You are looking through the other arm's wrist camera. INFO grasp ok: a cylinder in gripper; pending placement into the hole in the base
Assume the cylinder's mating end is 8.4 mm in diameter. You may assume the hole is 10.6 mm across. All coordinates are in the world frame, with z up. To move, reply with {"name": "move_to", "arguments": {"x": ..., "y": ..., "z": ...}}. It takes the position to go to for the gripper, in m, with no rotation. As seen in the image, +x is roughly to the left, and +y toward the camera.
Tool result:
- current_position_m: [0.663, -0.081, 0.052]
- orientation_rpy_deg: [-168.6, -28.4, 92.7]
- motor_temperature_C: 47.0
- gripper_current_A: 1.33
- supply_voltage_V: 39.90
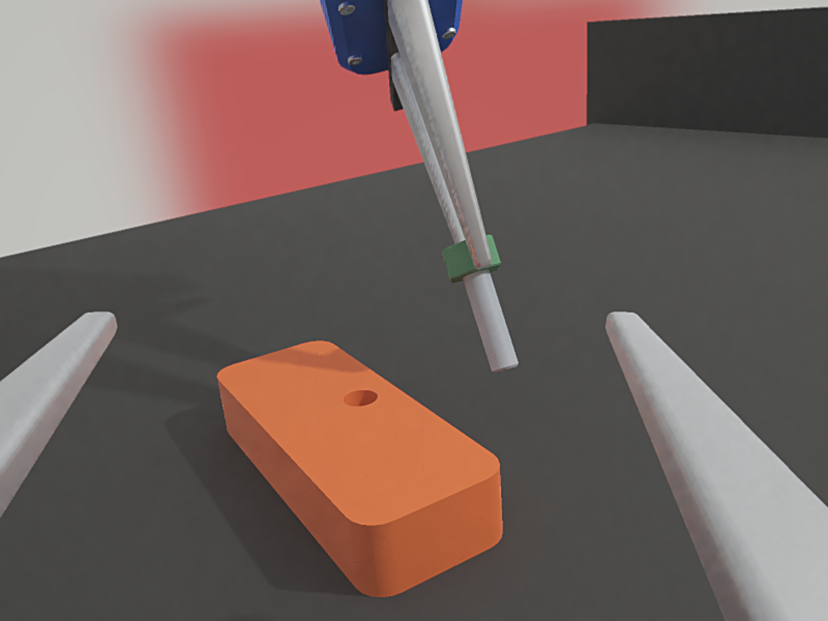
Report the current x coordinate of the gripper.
0.663 m
